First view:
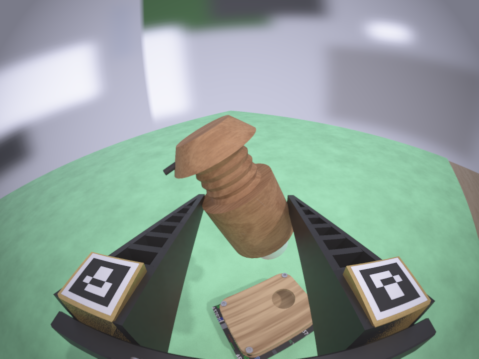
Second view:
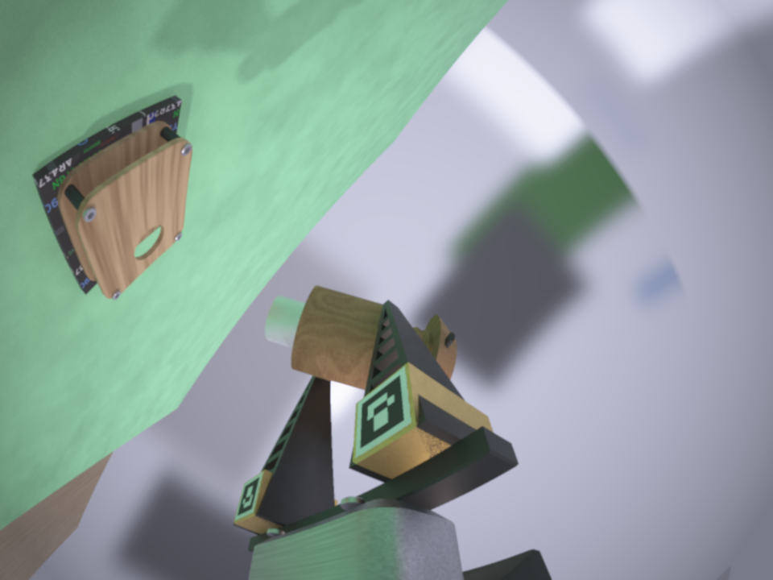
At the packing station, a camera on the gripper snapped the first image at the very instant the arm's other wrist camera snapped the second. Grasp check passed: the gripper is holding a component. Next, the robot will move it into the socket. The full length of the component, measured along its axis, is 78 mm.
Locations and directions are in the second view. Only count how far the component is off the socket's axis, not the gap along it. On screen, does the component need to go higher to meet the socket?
No

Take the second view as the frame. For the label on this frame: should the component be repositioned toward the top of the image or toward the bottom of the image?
Bottom

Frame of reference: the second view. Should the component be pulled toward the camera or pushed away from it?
pushed

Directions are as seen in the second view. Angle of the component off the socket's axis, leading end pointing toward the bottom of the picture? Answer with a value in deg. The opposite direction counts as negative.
19

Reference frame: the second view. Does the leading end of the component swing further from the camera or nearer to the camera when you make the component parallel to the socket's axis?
Nearer

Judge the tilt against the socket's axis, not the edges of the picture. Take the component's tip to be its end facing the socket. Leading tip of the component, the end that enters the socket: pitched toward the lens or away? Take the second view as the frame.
Away

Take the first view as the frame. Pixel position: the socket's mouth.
(283, 298)

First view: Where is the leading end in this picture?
(272, 246)

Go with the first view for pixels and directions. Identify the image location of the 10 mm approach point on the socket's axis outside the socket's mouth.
(284, 293)

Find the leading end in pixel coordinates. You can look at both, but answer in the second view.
(273, 317)

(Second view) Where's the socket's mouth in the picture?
(149, 243)

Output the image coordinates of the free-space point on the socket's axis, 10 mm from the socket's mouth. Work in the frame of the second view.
(162, 255)

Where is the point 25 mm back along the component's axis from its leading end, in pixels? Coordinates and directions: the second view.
(327, 334)

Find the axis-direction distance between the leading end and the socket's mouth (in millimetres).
72.4 mm

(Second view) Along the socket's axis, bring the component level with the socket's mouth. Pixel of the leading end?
(158, 219)

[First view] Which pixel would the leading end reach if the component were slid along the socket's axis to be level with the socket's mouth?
(267, 299)

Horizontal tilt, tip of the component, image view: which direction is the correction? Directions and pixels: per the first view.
Left

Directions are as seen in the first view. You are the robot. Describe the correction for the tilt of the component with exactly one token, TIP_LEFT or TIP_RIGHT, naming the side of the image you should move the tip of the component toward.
TIP_LEFT
